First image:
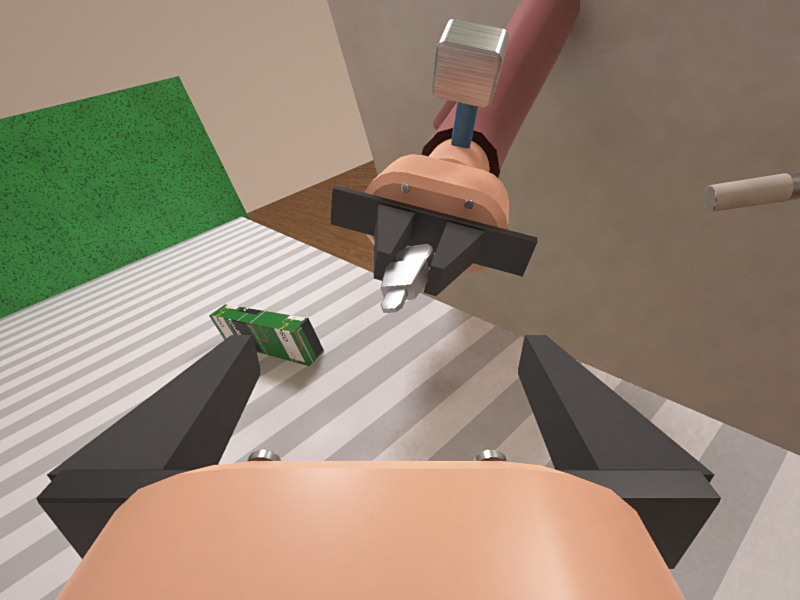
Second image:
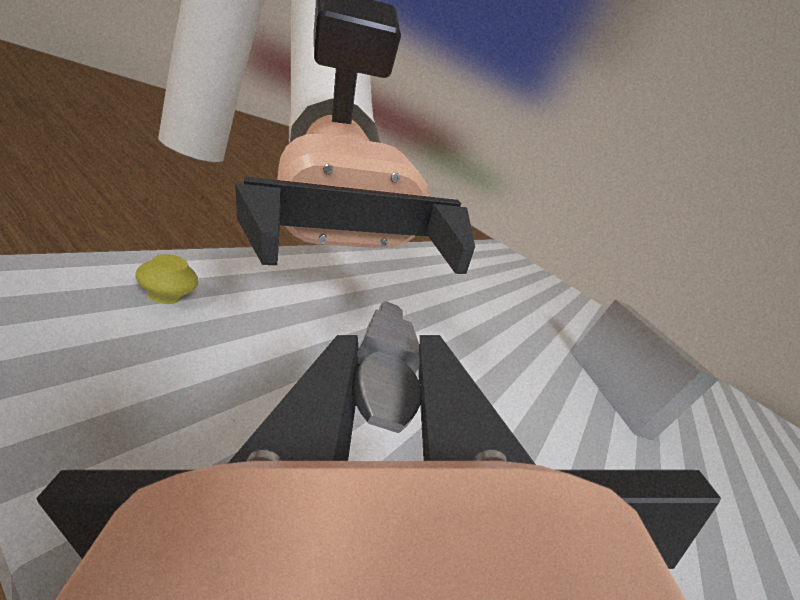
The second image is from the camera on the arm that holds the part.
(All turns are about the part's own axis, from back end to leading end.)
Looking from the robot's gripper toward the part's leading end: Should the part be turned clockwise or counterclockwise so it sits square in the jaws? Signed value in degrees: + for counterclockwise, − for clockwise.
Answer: 25
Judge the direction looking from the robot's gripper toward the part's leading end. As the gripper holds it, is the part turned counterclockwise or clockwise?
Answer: Clockwise
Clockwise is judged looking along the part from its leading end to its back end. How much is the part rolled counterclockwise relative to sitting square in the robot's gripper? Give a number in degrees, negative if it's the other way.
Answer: 25
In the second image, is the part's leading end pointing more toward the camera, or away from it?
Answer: Away
